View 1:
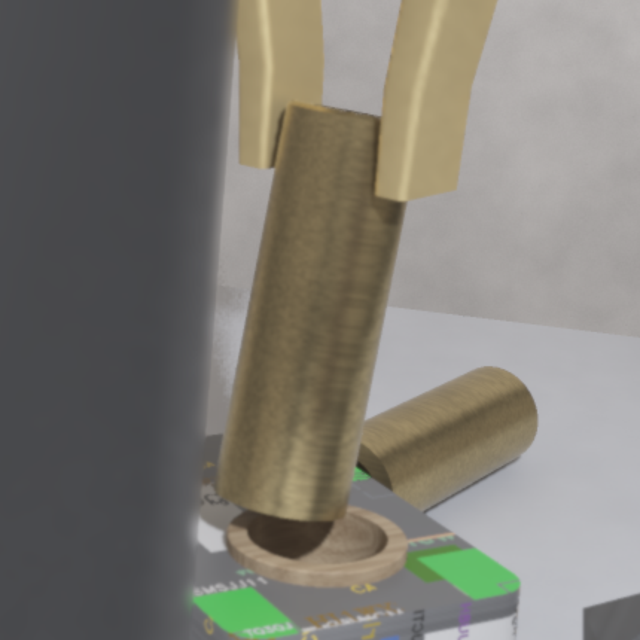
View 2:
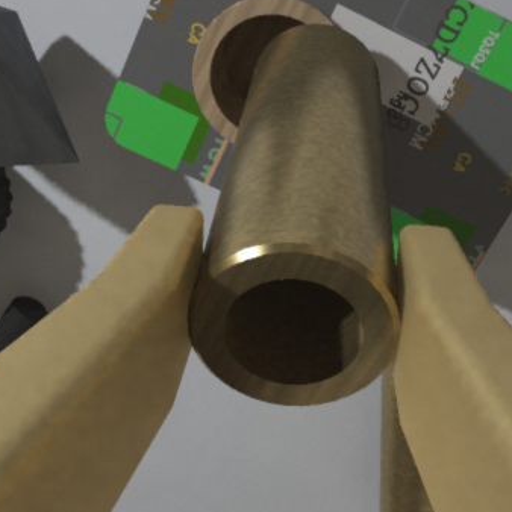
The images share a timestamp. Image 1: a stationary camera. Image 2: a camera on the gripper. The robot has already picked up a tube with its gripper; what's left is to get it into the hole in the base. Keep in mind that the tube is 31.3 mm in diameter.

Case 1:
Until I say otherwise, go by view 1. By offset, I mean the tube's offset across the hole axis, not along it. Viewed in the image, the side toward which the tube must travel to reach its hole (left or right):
Right
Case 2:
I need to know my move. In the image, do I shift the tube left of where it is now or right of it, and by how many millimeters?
Right of it, 9.1 mm
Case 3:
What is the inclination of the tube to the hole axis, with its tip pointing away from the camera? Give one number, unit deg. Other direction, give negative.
-9
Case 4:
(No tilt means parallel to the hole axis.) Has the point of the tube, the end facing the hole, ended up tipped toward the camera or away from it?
Toward the camera
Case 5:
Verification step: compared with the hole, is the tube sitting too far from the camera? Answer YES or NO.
YES
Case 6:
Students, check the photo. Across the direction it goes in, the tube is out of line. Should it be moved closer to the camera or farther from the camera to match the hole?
Closer
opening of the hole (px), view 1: (317, 534)
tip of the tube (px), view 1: (279, 500)
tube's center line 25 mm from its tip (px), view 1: (300, 394)
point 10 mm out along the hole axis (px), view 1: (320, 492)
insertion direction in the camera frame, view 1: [-0.06, 0.98, 0.19]
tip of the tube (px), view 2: (316, 84)
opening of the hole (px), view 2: (273, 78)
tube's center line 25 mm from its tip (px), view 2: (312, 129)
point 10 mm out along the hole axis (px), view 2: (270, 87)
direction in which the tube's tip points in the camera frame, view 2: [0.03, -0.51, 0.86]
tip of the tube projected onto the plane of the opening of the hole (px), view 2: (316, 80)
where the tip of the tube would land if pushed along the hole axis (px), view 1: (278, 520)
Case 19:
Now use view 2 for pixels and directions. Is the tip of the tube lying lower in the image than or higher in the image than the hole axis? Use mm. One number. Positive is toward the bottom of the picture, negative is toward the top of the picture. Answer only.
+0.4
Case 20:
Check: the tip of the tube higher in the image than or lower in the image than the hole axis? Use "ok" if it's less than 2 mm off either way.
ok
